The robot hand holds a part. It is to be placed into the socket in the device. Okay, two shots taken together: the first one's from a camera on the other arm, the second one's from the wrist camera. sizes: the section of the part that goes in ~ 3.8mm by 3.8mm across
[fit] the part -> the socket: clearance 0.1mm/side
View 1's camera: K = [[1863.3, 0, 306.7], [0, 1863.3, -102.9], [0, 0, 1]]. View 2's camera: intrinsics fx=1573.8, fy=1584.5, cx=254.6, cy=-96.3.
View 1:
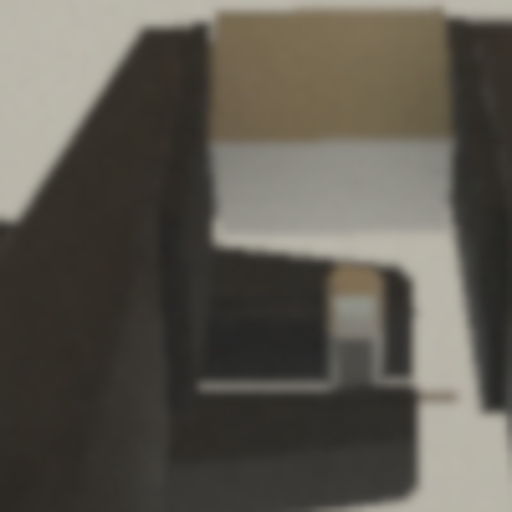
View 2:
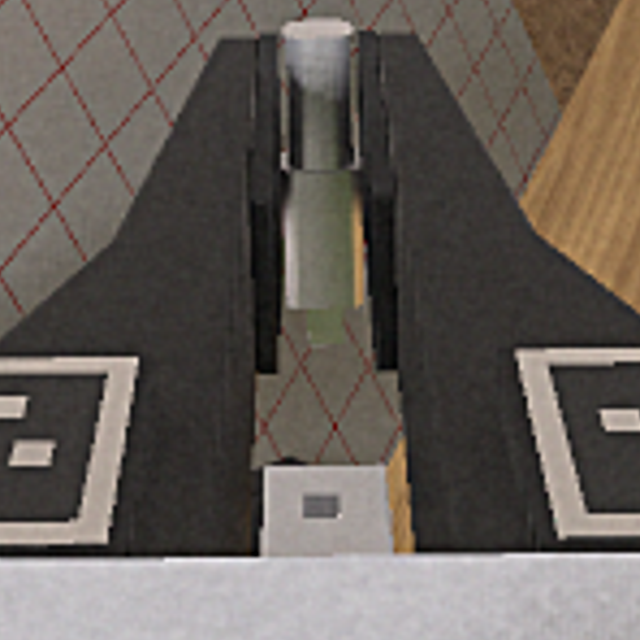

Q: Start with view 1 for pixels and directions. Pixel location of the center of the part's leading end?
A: (355, 280)
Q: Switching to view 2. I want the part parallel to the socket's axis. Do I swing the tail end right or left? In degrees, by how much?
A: 0°
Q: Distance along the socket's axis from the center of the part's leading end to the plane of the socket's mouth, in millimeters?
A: 22 mm
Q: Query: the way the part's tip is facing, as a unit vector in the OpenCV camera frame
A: [0.04, 0.96, 0.29]
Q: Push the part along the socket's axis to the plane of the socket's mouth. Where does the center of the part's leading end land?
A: (330, 510)
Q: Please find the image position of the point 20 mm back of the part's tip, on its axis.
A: (321, 165)
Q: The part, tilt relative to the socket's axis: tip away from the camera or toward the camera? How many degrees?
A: 0°
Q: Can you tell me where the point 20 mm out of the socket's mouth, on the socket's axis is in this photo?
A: (317, 348)
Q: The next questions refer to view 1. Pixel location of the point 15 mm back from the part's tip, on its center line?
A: (355, 347)
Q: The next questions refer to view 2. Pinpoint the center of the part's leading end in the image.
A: (325, 335)
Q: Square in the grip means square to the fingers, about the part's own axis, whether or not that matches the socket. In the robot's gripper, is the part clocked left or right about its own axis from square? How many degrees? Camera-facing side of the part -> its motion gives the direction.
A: Can't tell exactly from this view: somewhere between 5° left and 25° right. I'd look again from closer, or from another side.
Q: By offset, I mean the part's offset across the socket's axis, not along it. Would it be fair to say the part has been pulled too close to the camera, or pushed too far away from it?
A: pulled
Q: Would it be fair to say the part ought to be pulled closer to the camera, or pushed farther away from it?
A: pushed
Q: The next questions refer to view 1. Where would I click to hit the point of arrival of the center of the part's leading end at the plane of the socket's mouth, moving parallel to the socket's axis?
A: (353, 166)
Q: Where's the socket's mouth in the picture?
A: (362, 174)
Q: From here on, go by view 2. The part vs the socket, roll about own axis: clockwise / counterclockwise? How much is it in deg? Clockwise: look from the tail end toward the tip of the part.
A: Hard to tell from this view: somewhere between 15° clockwise and 15° counterclockwise. A closer look or another angle would help.
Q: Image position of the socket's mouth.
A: (322, 505)
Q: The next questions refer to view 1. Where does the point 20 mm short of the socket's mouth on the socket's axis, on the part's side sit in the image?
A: (362, 278)
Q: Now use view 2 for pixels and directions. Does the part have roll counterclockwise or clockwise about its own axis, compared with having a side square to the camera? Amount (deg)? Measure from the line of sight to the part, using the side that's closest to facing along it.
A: Hard to tell from this view: somewhere between 24° clockwise and 21° counterclockwise. I'd look again from closer, or from another side.
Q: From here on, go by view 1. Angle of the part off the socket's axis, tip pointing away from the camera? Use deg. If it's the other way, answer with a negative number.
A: 0
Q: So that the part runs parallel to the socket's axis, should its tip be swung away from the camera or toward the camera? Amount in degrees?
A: 0°
